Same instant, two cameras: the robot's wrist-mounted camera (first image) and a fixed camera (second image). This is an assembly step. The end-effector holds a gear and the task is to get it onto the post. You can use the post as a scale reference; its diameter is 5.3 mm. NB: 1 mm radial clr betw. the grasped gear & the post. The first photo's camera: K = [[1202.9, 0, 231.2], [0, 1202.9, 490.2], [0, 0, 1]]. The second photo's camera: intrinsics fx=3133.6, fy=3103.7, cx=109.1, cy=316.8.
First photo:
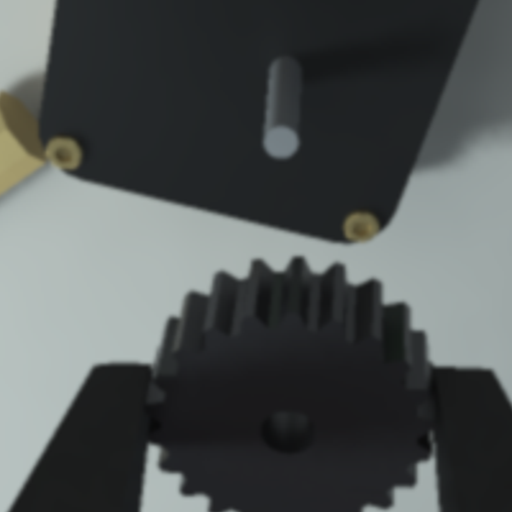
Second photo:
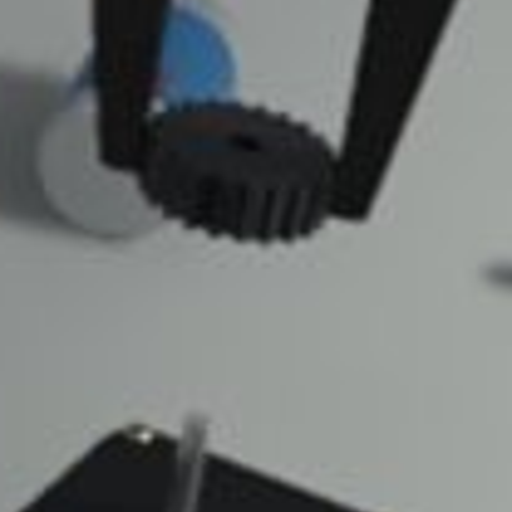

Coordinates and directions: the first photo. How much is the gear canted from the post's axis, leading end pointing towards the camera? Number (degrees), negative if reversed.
0.1
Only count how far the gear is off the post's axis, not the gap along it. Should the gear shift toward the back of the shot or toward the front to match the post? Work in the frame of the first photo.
Toward the front
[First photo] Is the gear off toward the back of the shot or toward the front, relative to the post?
Toward the back
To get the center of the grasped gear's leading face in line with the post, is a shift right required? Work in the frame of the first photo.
no
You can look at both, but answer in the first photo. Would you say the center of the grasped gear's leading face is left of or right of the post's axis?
right
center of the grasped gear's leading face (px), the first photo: (293, 373)
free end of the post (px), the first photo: (281, 142)
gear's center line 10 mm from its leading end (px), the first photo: (289, 421)
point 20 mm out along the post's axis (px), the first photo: (276, 209)
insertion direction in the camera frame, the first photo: [0.06, -0.69, 0.72]
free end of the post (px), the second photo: (198, 419)
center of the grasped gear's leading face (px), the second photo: (231, 198)
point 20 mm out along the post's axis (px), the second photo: (215, 332)
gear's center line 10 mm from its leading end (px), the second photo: (241, 153)
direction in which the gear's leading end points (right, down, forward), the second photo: [-0.19, 0.86, 0.48]
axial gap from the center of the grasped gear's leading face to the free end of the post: 44 mm
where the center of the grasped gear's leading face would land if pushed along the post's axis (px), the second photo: (193, 388)
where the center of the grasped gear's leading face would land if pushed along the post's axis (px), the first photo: (300, 207)
